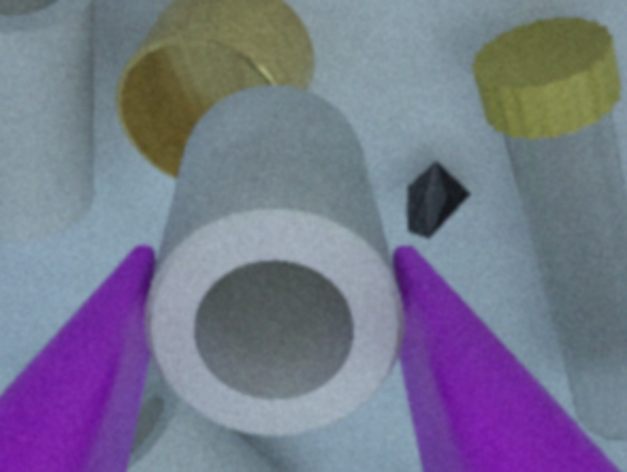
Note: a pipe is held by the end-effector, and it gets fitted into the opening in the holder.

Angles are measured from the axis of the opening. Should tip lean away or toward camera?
toward
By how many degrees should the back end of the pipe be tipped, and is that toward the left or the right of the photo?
6.0°, toward the left.
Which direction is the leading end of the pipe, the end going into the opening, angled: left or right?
left
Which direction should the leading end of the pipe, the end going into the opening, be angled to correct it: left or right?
right
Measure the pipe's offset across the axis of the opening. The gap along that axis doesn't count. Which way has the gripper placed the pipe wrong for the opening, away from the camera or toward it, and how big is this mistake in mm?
Toward the camera, 8 mm.
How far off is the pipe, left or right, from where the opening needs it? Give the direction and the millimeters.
18 mm right
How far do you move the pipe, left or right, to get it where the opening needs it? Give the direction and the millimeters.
18 mm left
